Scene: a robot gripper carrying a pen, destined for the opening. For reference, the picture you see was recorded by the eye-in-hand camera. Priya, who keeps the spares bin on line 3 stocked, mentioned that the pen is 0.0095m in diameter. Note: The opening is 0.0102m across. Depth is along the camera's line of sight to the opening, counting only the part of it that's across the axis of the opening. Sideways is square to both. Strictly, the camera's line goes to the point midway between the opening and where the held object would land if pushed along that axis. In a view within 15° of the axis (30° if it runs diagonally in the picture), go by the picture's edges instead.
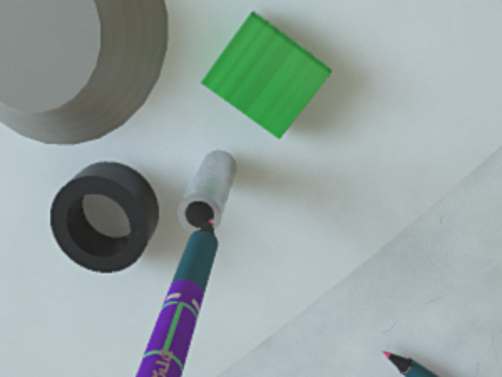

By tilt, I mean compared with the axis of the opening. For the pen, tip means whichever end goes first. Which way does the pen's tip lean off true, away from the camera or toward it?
Toward
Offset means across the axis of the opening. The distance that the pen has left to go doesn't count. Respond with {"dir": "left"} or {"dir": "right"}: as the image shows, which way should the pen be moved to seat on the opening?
{"dir": "left"}
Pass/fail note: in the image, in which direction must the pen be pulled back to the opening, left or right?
Left
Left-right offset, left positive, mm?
-4 mm
